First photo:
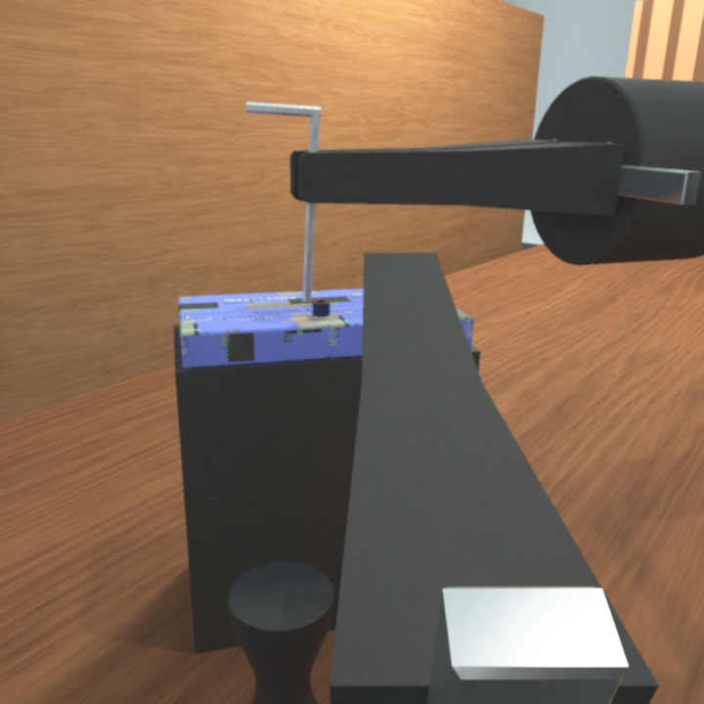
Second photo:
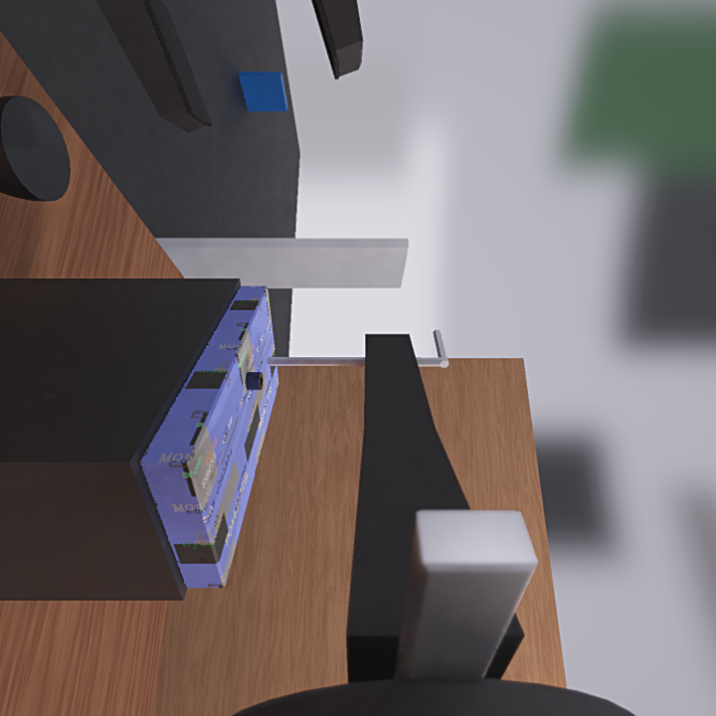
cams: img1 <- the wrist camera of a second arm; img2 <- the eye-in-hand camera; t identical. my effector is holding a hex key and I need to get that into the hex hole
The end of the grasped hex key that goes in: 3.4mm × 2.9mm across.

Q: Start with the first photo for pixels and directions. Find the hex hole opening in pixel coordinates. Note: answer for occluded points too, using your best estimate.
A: (321, 301)
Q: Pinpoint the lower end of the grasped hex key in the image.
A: (306, 300)
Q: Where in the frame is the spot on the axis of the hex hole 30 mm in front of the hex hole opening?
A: (321, 221)
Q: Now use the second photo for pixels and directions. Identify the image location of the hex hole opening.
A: (261, 380)
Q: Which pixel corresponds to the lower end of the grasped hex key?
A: (267, 361)
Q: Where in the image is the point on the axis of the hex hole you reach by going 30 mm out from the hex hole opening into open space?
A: (342, 380)
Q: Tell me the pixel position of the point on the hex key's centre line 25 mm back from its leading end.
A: (333, 361)
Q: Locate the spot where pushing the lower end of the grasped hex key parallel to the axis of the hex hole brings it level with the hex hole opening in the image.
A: (263, 361)
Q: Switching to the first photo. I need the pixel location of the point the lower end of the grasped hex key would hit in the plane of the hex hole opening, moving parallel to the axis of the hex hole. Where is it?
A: (306, 305)
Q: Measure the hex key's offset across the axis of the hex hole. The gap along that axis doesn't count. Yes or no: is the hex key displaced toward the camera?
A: Yes
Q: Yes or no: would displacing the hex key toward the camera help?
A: No
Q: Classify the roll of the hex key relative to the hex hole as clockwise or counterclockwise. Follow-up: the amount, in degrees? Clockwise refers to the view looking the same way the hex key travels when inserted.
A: Can't tell exactly from this view: probably between 5° clockwise and 23° counterclockwise. A closer look or another angle would help.
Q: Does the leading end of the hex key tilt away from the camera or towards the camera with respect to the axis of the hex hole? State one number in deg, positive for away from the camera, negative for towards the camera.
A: 1
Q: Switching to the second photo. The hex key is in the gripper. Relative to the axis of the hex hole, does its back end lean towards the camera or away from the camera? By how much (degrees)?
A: 3° towards
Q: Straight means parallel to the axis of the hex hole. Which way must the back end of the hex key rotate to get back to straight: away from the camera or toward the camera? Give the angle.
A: Away from the camera, 3°
